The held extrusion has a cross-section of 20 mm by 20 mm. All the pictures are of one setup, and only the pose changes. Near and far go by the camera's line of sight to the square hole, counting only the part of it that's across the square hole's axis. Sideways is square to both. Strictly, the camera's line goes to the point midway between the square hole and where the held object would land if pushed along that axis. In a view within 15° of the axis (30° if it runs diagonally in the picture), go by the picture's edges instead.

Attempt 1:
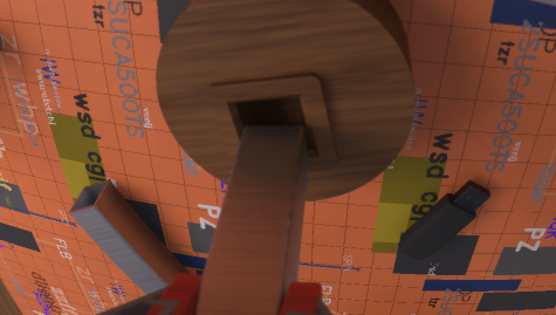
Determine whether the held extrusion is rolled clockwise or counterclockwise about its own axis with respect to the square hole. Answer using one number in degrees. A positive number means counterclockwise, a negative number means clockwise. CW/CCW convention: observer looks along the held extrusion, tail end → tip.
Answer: -7.2
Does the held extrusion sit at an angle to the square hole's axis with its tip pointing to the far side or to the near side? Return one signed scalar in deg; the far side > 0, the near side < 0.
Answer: -0.1
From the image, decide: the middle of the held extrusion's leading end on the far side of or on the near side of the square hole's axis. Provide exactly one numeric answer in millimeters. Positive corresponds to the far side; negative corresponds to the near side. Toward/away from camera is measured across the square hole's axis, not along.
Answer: 5.7
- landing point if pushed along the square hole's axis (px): [278, 145]

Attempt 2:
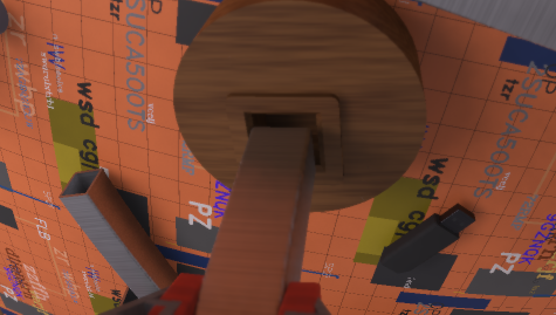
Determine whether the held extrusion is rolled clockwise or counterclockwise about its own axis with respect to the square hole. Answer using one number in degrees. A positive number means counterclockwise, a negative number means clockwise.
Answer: 0.0
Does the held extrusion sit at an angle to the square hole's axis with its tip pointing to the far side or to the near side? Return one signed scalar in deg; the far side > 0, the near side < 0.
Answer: 0.0
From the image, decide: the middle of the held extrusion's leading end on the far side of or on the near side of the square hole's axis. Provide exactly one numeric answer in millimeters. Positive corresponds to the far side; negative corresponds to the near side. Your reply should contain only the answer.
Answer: 0.0
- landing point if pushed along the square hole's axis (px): [285, 143]

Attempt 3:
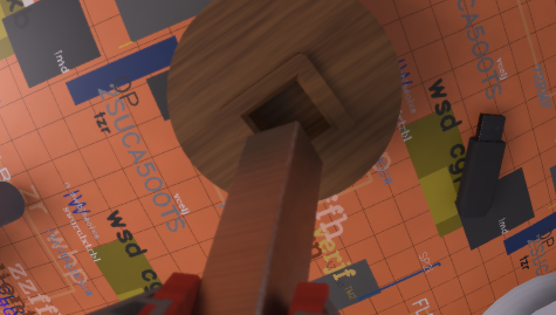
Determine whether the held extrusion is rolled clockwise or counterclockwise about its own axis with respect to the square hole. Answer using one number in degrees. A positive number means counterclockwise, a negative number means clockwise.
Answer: -10.2
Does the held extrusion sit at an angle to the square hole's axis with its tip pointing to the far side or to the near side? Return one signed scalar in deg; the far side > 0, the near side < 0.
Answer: -16.8
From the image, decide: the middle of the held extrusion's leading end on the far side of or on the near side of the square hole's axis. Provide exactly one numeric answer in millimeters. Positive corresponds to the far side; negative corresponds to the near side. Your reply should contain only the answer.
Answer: 4.8
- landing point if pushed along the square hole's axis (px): [282, 137]

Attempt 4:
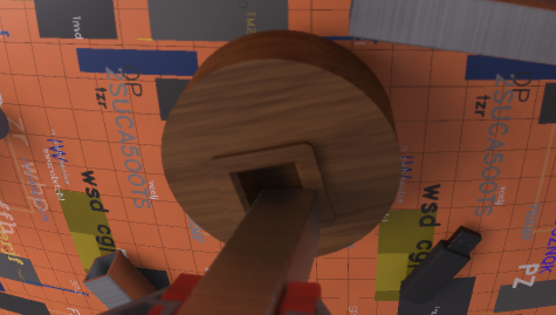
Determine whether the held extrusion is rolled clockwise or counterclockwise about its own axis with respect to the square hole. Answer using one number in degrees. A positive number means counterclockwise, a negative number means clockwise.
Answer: -10.7
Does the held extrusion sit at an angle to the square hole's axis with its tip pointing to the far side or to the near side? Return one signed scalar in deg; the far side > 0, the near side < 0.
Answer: 17.0
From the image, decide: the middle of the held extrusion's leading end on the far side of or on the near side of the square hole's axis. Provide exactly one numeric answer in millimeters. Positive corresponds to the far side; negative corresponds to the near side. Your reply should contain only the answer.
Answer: 3.6
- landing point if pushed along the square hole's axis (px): [292, 206]

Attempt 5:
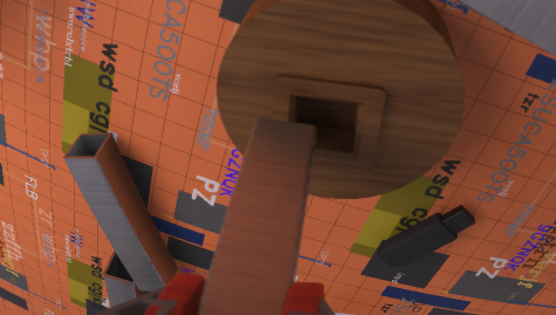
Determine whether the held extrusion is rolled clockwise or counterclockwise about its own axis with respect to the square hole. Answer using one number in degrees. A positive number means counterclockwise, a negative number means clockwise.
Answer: -0.9
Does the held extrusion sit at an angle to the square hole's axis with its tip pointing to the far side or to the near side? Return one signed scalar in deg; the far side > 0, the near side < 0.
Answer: -2.9
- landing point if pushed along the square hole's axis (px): [289, 124]

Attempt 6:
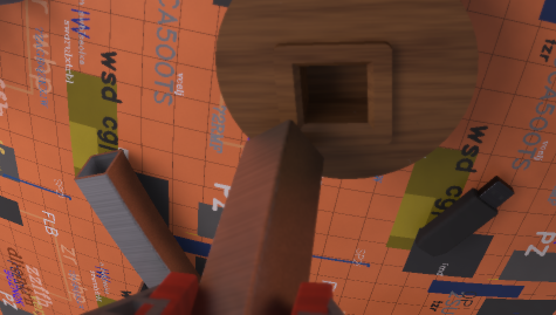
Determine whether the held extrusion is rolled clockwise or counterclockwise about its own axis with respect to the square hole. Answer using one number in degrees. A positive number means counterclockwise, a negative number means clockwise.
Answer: 30.5
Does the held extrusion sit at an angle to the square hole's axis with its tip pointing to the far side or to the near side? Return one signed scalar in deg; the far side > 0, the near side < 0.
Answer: -3.9
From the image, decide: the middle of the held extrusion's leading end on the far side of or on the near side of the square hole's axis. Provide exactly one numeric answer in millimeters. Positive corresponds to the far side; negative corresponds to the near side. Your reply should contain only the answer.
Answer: 19.7
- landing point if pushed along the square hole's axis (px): [287, 140]

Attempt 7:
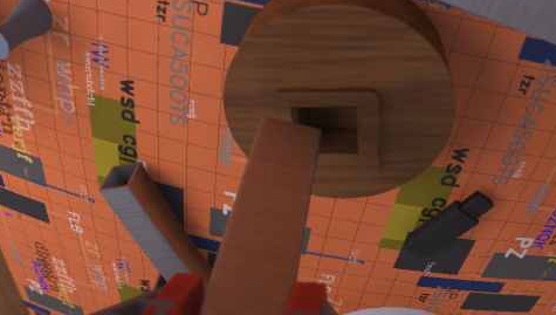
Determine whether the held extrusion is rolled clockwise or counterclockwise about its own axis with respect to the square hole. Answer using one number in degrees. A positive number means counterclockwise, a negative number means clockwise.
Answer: -15.4
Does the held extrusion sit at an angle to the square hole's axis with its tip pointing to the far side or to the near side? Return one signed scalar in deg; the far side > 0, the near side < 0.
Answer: -2.6
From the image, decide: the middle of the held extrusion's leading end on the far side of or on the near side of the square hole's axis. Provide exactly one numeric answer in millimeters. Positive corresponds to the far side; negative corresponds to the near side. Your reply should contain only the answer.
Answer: -8.5
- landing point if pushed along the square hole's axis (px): [295, 110]

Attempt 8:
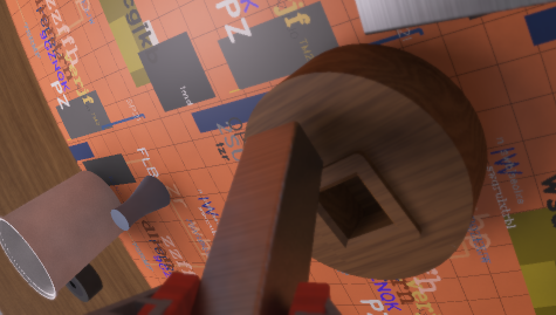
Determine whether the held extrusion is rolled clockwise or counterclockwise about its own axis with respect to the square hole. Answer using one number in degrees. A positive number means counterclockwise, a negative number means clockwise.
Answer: -14.7
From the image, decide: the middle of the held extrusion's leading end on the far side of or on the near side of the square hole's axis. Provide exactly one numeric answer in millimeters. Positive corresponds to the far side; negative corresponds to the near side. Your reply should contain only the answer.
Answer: -8.7
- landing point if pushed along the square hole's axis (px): [293, 143]
